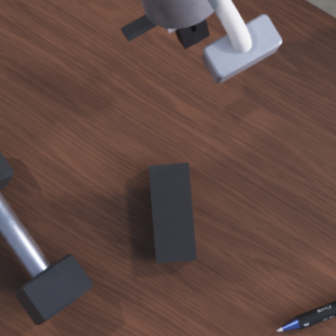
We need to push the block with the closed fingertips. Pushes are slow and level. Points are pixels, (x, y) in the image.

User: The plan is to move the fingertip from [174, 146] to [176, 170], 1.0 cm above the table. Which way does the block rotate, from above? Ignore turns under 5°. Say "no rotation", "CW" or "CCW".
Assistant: no rotation
